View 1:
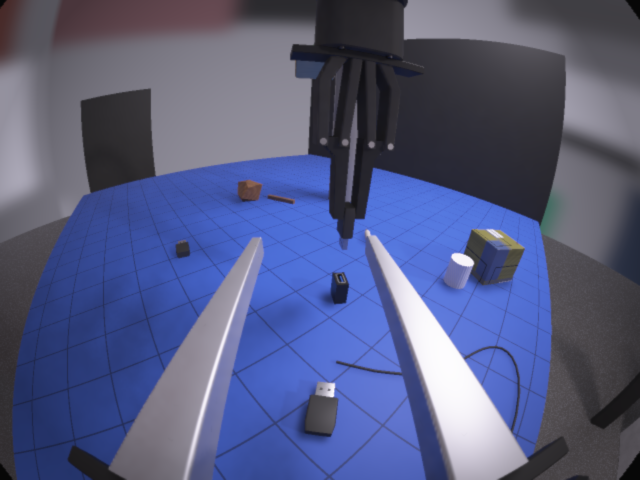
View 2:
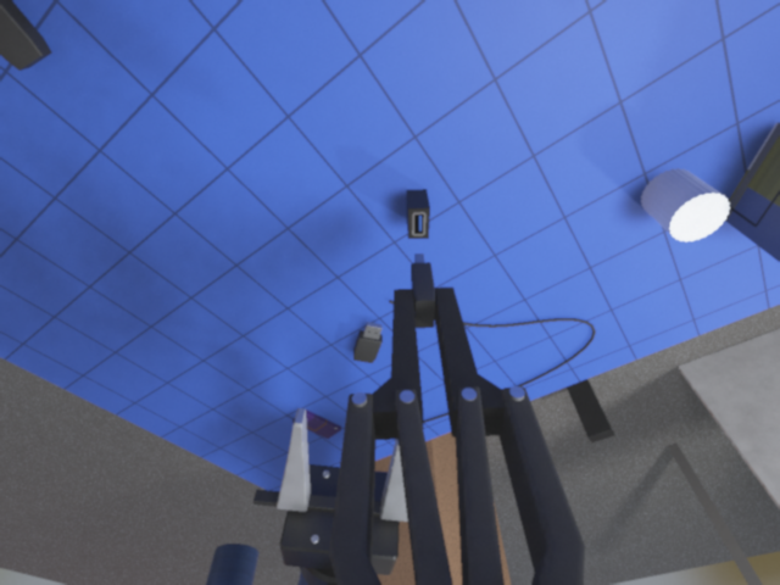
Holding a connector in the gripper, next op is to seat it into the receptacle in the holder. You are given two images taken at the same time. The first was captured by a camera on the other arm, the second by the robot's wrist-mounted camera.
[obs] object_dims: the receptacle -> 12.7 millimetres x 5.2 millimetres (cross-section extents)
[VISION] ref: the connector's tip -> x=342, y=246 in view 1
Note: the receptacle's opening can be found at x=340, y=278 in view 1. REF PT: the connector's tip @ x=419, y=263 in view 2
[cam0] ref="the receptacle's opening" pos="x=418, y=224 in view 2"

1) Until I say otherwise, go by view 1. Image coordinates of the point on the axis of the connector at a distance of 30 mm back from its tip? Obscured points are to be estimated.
x=346, y=214

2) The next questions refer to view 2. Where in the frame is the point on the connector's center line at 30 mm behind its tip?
x=423, y=302

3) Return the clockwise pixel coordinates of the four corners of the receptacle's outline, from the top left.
x=414, y=214, x=423, y=214, x=423, y=233, x=414, y=234

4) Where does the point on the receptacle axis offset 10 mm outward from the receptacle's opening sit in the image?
x=420, y=233

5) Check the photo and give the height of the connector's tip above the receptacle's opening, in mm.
34.7 mm

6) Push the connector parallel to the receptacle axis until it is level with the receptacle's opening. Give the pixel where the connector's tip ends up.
x=414, y=227

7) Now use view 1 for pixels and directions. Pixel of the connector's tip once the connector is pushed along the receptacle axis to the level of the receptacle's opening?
x=338, y=279

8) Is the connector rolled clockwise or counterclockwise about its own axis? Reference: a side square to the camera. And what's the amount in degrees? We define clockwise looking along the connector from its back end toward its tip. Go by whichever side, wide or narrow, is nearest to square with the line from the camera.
Can't tell exactly from this view: probably between 4° clockwise and 27° counterclockwise. A closer look or another angle would help.

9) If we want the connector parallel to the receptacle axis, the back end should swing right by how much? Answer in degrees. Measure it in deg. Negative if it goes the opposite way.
0
